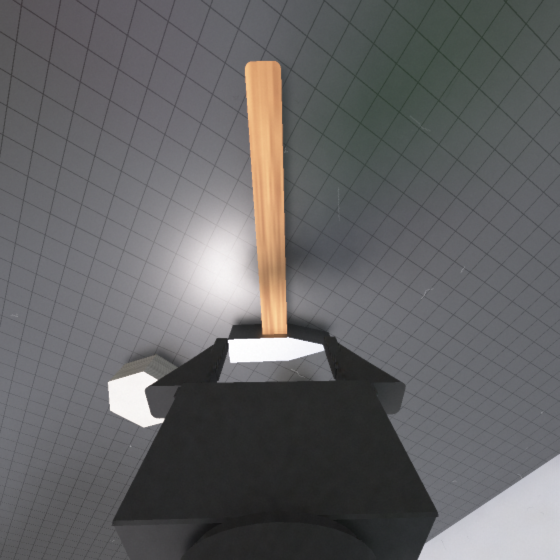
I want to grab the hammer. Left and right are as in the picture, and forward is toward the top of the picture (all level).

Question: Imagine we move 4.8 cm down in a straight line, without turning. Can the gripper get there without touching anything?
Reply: Yes
